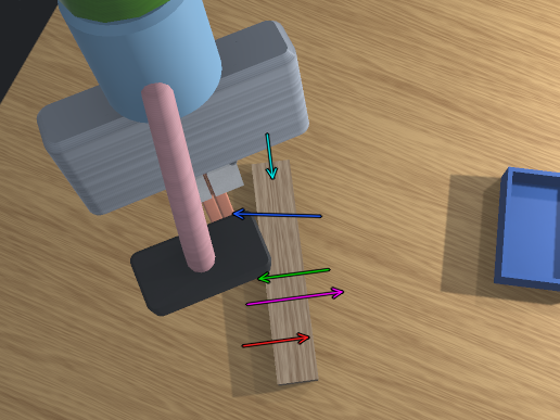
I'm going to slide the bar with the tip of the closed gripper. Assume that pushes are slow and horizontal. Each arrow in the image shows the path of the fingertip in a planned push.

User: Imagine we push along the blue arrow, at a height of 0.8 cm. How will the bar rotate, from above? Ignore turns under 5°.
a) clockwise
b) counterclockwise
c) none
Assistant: b
